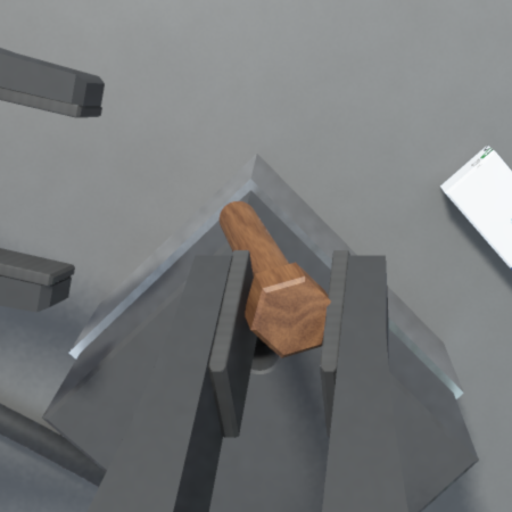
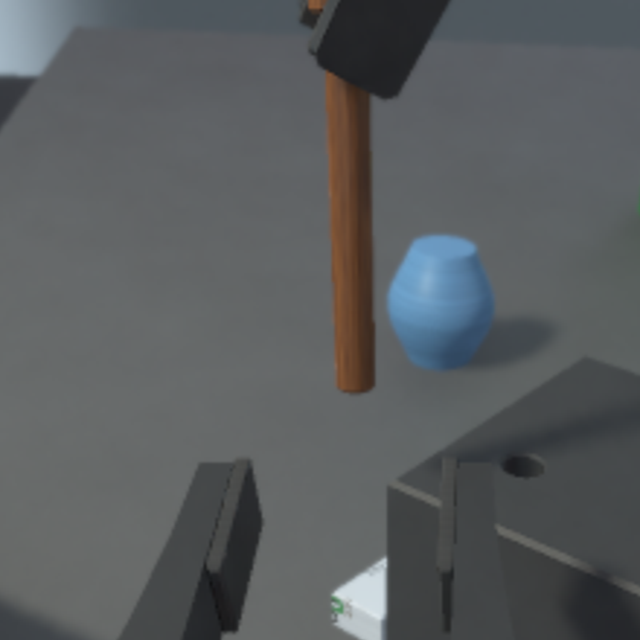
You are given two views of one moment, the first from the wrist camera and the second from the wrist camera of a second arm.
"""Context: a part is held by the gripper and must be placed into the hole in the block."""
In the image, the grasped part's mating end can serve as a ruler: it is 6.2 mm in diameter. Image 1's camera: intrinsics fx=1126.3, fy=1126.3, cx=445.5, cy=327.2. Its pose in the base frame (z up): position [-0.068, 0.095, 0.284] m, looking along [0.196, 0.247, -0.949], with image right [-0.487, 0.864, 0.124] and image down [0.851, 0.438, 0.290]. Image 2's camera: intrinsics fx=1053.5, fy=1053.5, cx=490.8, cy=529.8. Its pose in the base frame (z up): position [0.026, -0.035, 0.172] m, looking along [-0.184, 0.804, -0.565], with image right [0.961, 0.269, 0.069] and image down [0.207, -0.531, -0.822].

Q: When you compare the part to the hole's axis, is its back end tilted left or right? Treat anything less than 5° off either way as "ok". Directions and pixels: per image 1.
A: right

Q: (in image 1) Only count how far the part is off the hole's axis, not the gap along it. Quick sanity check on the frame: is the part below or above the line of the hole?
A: Above

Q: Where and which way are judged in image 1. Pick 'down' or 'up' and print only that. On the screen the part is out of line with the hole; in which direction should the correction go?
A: down
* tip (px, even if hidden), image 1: (237, 218)
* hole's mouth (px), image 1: (259, 352)
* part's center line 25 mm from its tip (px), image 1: (256, 251)
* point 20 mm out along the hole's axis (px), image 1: (255, 389)
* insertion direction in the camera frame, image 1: [-0.12, -0.29, 0.95]
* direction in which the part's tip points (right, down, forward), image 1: [-0.28, -0.28, 0.92]
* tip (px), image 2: (355, 388)
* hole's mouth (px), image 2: (523, 464)
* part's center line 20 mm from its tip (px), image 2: (352, 259)
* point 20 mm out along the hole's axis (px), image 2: (533, 359)
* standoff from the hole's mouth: 17 mm
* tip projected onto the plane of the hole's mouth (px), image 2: (356, 481)
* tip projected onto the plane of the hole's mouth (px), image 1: (242, 200)
